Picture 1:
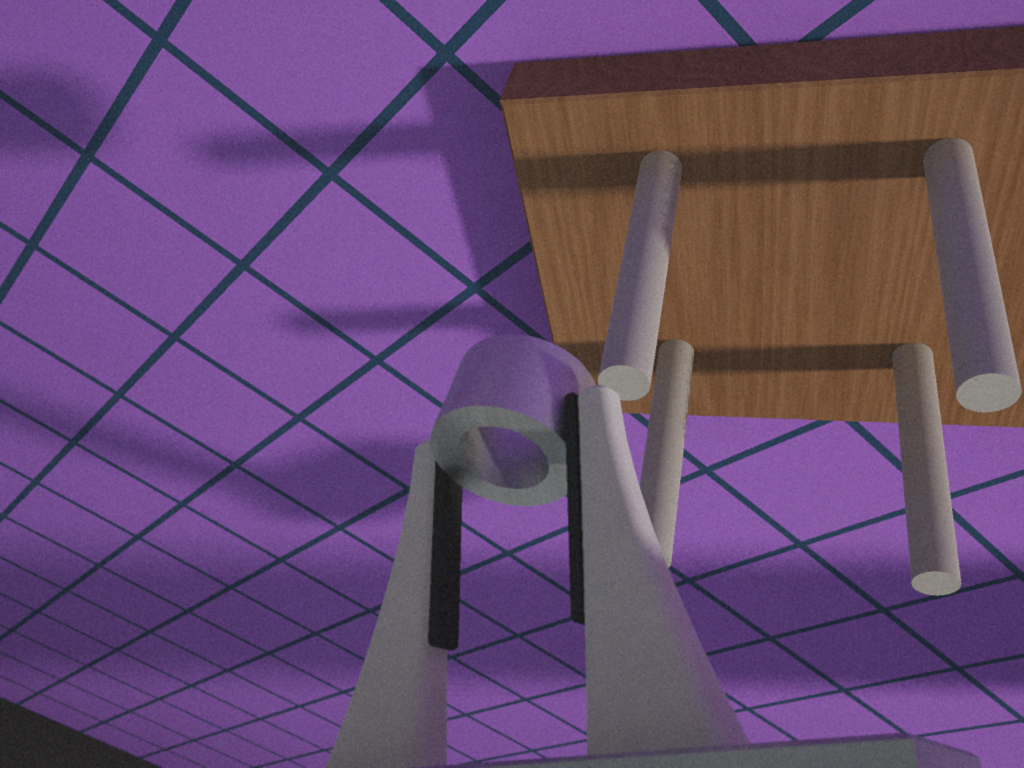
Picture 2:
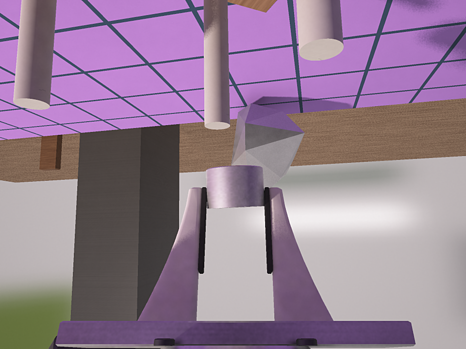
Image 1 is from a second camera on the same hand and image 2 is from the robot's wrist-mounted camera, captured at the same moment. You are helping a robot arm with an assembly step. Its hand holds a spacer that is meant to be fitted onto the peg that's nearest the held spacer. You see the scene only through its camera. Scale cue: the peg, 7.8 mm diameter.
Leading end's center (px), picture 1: x=528, y=385
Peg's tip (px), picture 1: x=623, y=383
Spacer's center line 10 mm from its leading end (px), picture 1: x=509, y=440
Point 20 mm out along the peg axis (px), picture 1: x=605, y=492
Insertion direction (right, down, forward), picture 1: [0.21, -0.74, 0.64]
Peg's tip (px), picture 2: x=217, y=125
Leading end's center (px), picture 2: x=234, y=168
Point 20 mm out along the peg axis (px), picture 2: x=218, y=191
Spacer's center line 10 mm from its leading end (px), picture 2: x=235, y=198
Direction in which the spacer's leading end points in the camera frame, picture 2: [-0.04, -0.99, 0.10]
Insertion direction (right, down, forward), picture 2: [-0.02, -0.99, 0.16]
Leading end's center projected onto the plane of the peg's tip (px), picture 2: x=233, y=138
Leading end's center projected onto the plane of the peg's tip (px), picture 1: x=542, y=329
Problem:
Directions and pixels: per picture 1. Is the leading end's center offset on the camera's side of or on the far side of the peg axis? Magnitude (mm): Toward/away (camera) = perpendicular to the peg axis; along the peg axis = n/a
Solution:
7.6 mm to the camera's side
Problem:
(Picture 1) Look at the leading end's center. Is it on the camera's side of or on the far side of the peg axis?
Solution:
Camera's side
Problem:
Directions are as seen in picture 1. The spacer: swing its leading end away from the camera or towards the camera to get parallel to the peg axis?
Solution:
Towards
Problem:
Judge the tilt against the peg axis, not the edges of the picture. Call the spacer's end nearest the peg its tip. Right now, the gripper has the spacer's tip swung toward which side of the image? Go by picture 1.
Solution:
Right
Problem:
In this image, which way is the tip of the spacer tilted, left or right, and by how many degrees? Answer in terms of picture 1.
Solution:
Right, 3.2 degrees
